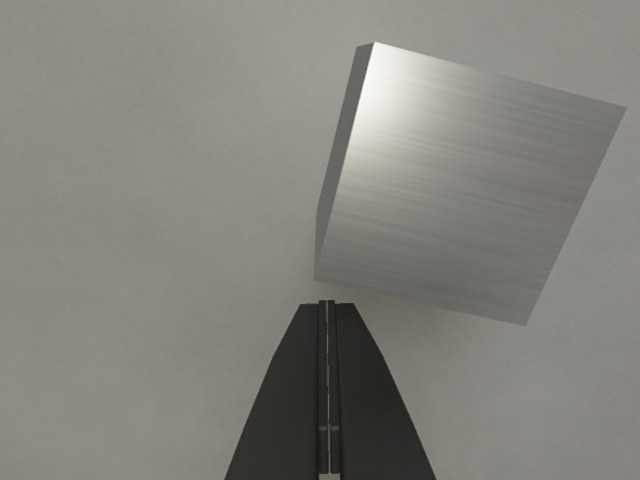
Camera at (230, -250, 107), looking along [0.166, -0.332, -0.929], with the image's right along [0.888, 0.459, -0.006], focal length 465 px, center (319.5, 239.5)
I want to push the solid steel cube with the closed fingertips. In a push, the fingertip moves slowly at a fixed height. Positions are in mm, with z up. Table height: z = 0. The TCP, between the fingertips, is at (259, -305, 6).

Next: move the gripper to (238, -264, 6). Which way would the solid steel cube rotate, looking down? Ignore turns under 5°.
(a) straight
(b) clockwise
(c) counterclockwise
b

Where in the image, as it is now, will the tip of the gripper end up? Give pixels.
(327, 138)

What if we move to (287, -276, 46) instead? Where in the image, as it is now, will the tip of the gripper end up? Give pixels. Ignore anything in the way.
(565, 386)
